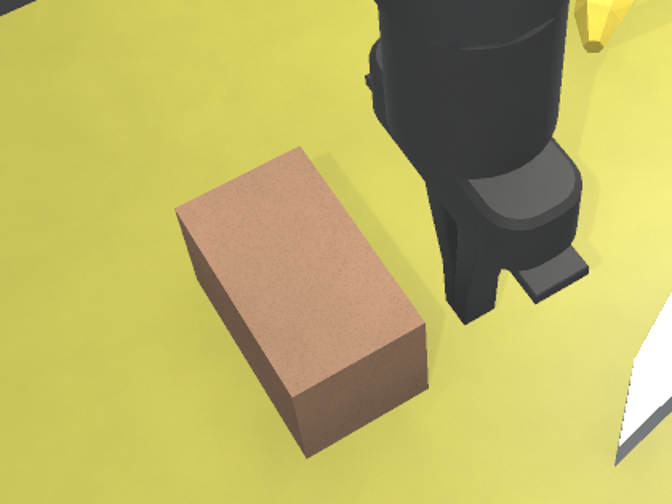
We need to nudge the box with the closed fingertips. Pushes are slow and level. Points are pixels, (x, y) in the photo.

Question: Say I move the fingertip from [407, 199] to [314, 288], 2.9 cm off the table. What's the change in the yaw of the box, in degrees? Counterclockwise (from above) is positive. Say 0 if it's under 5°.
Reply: 0
